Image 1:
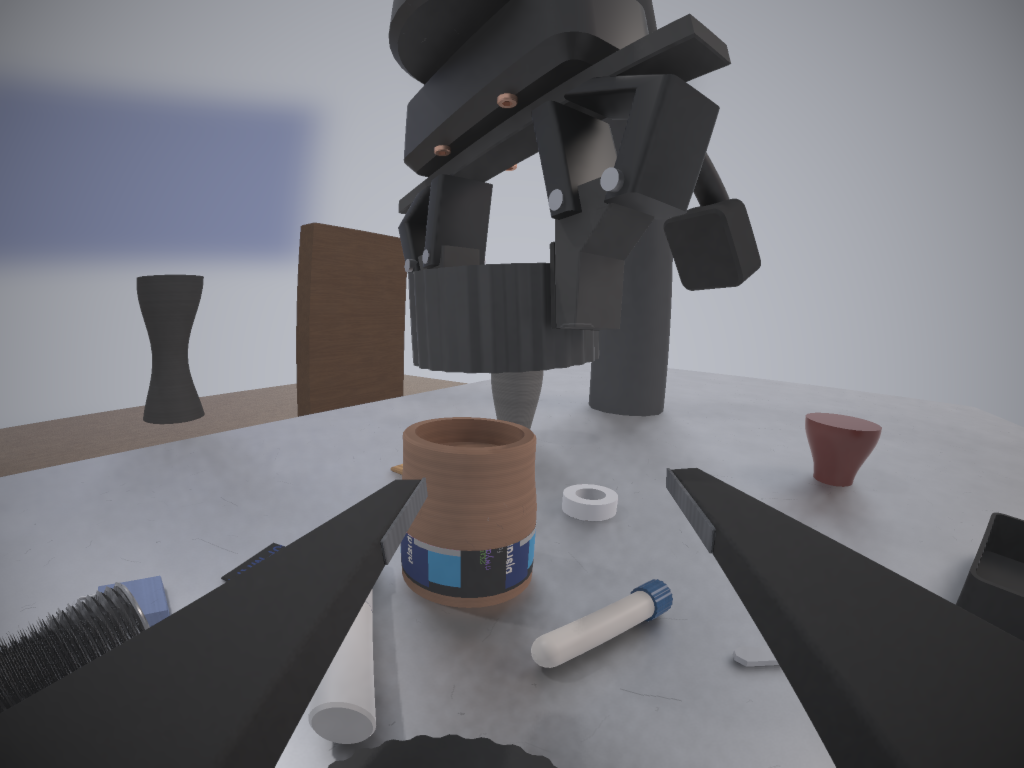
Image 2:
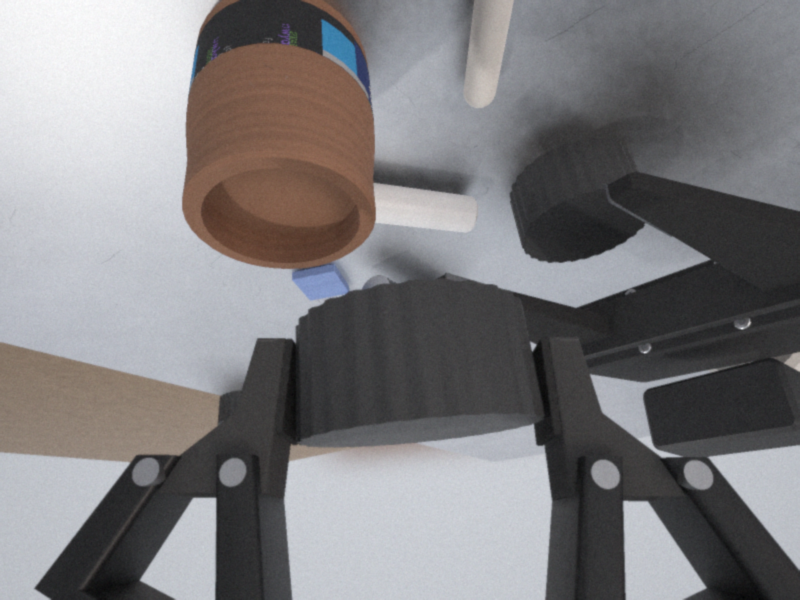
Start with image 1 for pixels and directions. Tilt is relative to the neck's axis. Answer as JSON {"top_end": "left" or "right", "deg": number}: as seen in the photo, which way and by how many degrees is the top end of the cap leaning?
{"top_end": "left", "deg": 5}
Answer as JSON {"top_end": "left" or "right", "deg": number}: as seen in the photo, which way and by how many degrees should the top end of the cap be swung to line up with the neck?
{"top_end": "right", "deg": 5}
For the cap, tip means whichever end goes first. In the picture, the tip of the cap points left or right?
right
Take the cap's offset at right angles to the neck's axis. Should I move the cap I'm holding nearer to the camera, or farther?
I should move it farther.
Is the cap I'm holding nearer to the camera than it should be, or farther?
It's nearer than it should be.
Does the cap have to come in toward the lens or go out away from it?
out
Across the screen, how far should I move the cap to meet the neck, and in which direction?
9.8 mm to the left
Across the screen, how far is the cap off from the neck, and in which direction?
9.8 mm to the right
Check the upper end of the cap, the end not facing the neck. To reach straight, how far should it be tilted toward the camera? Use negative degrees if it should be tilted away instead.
-2°
